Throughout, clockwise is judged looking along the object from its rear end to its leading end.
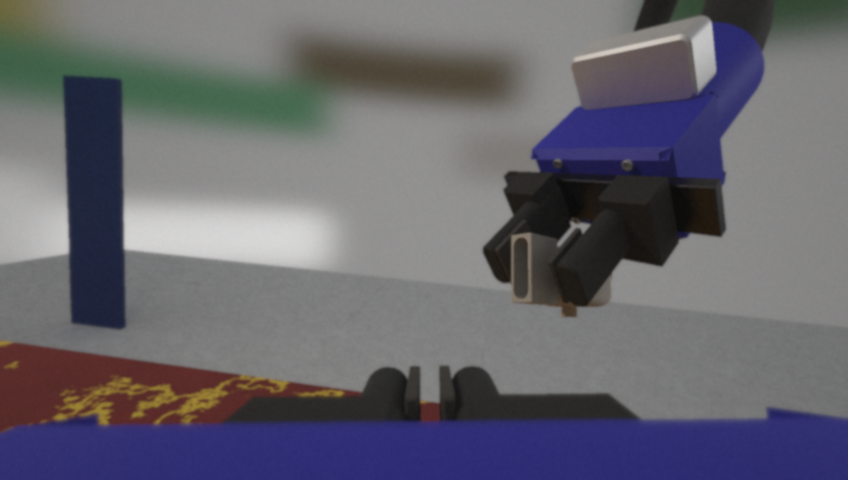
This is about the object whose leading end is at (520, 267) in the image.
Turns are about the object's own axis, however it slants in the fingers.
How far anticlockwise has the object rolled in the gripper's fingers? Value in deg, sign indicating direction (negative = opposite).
-15
